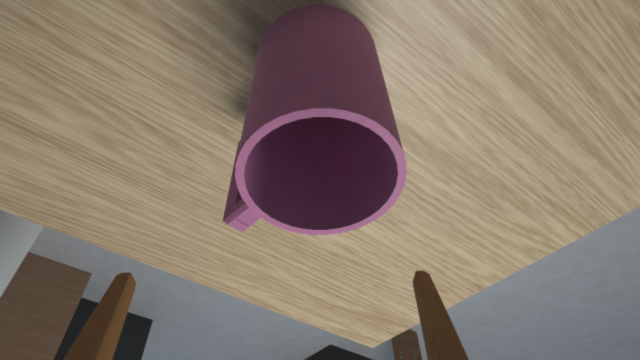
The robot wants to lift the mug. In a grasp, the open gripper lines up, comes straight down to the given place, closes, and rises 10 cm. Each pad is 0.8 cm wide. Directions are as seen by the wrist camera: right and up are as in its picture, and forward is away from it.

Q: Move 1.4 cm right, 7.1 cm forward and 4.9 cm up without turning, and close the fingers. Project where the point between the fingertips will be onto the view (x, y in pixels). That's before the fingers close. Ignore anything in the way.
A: (321, 139)

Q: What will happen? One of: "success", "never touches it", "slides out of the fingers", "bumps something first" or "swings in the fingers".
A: success

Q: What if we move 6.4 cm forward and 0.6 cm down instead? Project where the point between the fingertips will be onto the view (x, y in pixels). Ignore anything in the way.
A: (290, 257)

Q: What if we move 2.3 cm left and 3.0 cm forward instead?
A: (222, 258)

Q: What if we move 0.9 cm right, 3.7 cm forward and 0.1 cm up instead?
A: (307, 252)

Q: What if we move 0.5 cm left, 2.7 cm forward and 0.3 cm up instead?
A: (269, 251)

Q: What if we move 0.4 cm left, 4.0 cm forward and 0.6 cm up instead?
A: (277, 237)

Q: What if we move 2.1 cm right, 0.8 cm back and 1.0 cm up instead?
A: (345, 249)
